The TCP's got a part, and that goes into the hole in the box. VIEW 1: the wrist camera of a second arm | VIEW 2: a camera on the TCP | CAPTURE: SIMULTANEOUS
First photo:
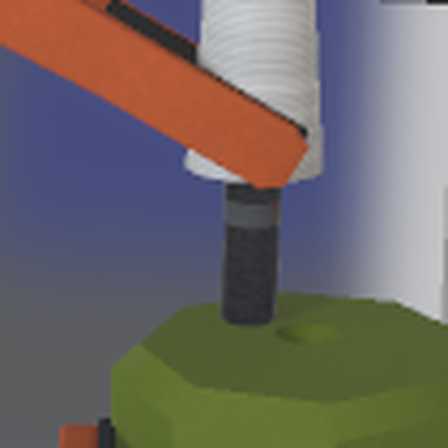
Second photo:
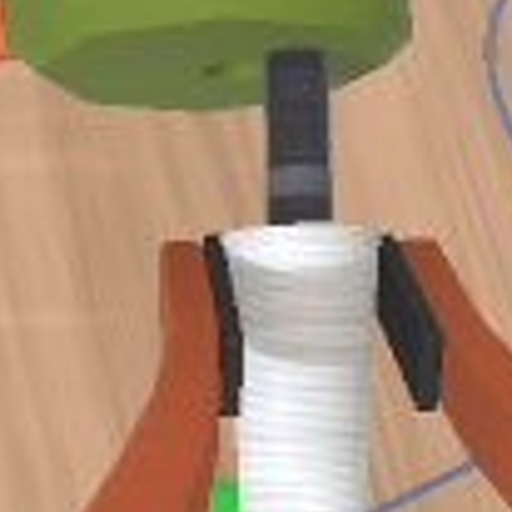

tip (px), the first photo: [247, 317]
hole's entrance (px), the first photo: [306, 333]
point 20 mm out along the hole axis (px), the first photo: [312, 127]
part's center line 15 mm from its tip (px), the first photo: [254, 170]
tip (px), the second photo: [295, 55]
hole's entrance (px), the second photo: [236, 70]
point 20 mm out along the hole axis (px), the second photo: [246, 297]
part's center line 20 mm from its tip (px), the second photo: [300, 291]
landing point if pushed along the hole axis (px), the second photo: [295, 53]
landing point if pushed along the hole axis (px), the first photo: [247, 319]
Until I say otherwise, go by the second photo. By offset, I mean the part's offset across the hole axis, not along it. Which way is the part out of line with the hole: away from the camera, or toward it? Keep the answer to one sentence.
It is out of line toward the camera.
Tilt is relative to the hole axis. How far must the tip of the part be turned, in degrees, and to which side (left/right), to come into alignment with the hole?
2 degrees, left
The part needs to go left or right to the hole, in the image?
Left
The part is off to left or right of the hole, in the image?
Right
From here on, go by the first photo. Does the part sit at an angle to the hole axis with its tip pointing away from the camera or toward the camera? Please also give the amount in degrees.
away, 2°
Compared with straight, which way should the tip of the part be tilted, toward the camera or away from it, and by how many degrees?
Toward the camera, 2°
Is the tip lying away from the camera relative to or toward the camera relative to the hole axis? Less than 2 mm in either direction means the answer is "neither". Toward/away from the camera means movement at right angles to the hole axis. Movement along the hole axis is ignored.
away
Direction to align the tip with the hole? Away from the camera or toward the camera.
toward
